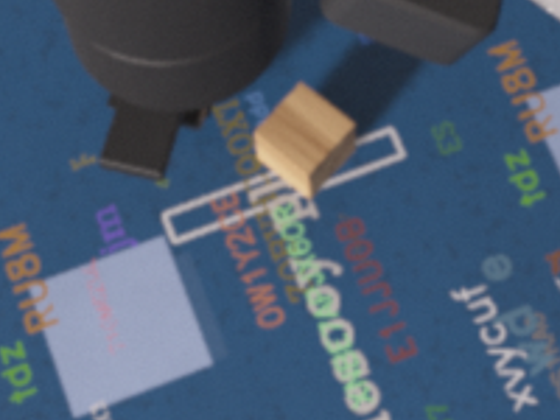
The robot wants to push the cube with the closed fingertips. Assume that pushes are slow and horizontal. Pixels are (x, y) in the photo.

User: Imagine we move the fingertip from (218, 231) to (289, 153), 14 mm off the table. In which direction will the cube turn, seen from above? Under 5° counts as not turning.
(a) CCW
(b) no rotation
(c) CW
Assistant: b
